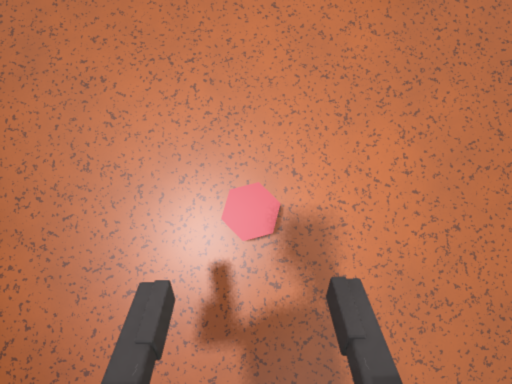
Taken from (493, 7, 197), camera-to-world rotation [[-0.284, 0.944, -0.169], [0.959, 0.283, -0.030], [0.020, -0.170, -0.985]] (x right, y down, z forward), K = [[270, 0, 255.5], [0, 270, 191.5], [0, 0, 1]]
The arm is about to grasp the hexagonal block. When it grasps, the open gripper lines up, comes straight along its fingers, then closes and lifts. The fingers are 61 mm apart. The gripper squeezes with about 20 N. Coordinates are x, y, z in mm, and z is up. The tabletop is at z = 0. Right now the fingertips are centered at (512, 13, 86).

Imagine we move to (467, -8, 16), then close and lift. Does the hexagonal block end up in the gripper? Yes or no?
Yes

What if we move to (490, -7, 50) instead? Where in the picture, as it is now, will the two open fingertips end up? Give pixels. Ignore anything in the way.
(171, 225) and (283, 224)

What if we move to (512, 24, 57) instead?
(211, 286) and (334, 283)
